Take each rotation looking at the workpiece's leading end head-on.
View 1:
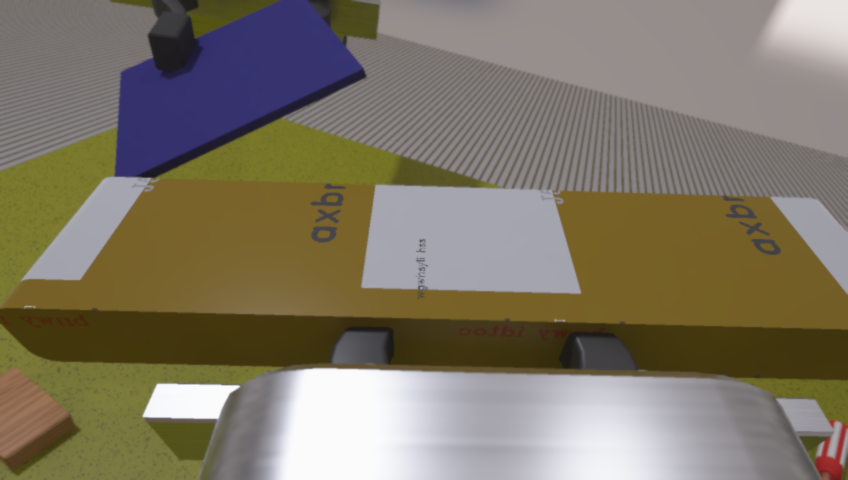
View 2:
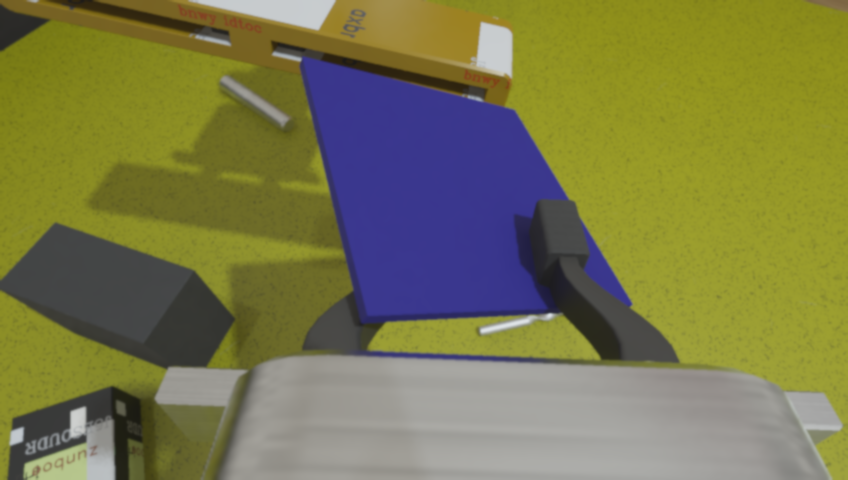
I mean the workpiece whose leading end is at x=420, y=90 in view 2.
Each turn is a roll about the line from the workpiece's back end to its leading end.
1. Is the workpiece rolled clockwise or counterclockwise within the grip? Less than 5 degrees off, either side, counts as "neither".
Counterclockwise

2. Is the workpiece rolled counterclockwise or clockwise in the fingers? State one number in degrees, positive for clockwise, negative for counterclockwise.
-26

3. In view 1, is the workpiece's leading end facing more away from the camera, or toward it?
Toward
